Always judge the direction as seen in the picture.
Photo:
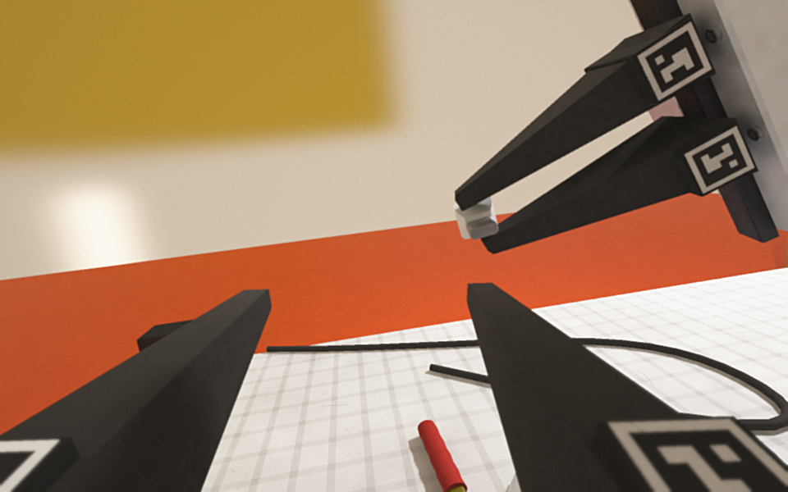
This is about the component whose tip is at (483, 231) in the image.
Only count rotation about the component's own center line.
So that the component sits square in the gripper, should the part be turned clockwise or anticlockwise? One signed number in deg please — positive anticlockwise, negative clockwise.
16.6
